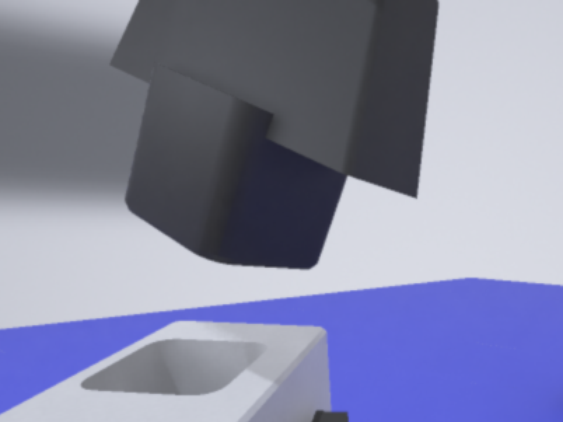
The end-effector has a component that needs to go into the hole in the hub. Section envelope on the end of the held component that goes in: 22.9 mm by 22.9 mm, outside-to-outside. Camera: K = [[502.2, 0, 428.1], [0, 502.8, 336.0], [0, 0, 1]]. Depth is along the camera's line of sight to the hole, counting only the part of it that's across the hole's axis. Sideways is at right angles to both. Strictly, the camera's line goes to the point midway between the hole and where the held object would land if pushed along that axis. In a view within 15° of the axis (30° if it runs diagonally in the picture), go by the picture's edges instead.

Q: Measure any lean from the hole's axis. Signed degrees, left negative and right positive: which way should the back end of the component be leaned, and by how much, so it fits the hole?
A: -20°
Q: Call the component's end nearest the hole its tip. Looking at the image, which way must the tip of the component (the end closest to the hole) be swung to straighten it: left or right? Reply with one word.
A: right
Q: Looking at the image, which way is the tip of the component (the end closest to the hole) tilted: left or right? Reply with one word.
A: left
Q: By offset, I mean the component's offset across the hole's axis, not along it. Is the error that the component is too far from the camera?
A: No
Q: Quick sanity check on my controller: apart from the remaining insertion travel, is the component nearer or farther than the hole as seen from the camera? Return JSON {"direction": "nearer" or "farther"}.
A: {"direction": "nearer"}
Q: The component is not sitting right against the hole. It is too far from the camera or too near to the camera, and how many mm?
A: Too near to the camera, by 4 mm.
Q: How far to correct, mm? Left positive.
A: 9 mm
